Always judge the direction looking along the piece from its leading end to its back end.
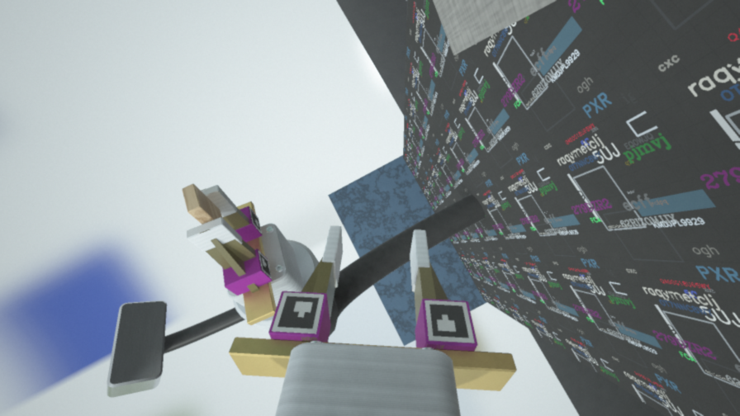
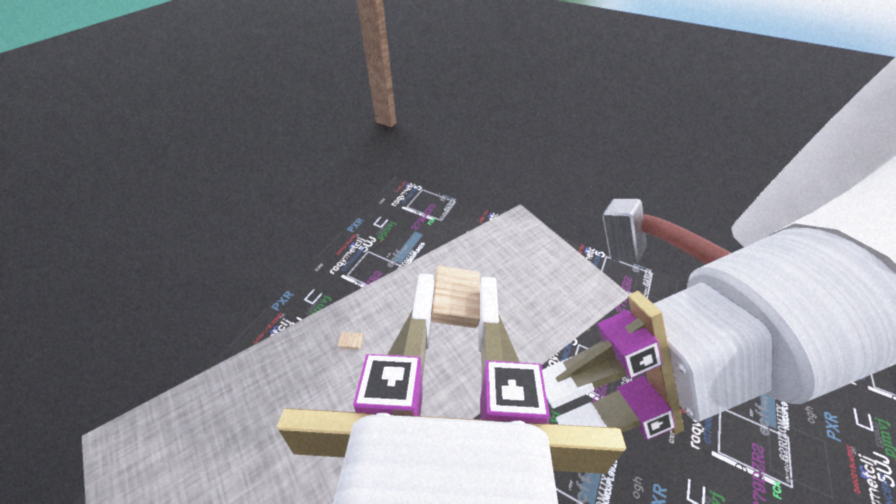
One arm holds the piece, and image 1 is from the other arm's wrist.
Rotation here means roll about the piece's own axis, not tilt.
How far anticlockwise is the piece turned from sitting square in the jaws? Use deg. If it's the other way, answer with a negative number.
+8
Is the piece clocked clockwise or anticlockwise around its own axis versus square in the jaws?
Anticlockwise
